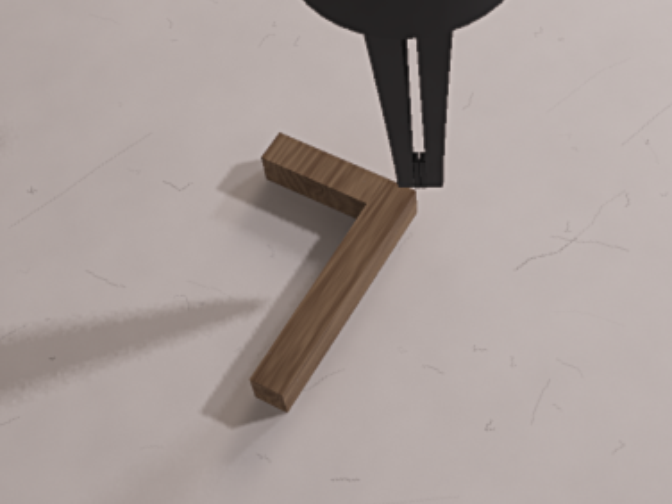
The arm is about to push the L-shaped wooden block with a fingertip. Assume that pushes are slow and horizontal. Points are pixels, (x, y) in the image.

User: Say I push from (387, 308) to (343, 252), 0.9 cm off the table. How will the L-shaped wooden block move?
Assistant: It slides along with almost no turn.
